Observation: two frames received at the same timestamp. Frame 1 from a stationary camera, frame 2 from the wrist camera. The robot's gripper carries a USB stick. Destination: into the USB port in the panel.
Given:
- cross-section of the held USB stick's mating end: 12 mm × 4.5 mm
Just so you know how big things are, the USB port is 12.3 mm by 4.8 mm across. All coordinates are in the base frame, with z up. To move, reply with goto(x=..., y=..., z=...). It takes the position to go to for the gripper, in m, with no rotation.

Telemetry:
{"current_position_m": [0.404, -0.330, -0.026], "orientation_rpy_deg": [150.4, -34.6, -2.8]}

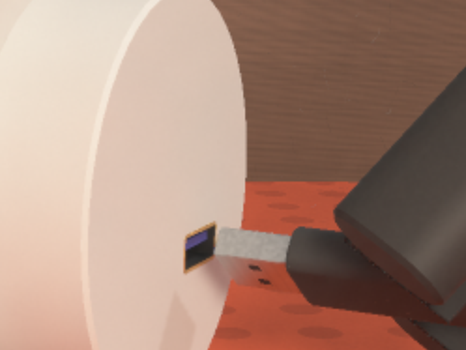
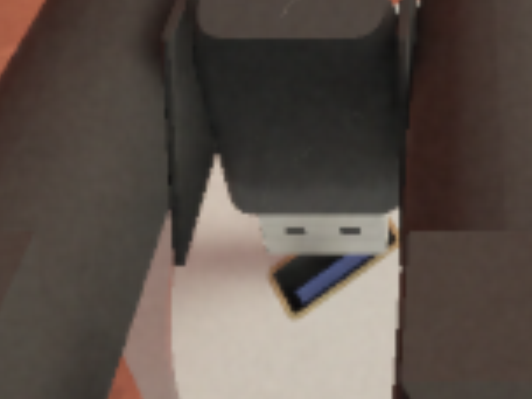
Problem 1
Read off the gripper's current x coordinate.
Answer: 0.404 m

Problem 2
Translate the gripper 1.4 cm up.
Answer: goto(x=0.404, y=-0.330, z=-0.012)
